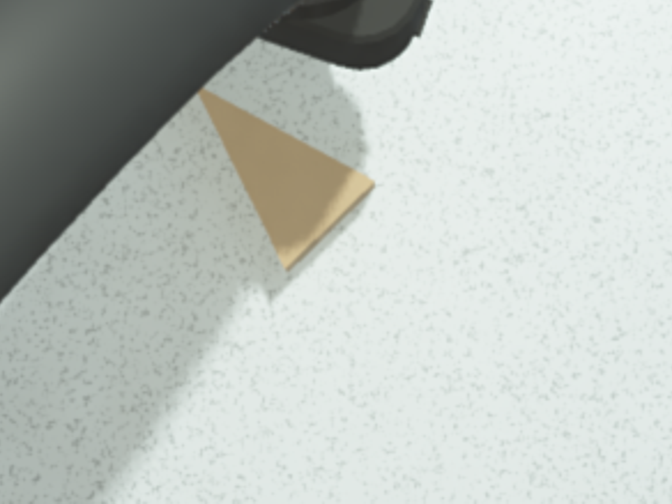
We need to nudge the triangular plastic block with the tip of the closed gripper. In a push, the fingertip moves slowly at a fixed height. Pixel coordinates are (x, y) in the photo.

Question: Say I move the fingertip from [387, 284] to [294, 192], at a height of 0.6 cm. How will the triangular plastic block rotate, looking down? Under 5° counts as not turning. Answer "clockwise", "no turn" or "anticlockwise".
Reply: no turn
